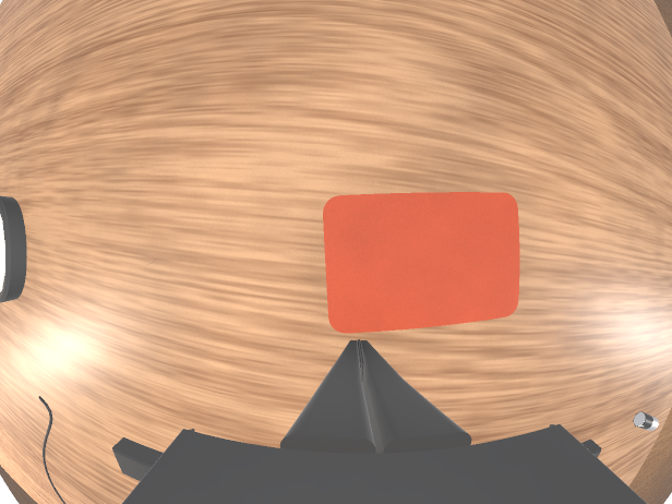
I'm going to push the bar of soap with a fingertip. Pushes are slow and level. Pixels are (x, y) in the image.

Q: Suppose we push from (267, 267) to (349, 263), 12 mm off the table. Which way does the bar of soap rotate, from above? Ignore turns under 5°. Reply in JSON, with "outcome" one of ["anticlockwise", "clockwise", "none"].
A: {"outcome": "none"}
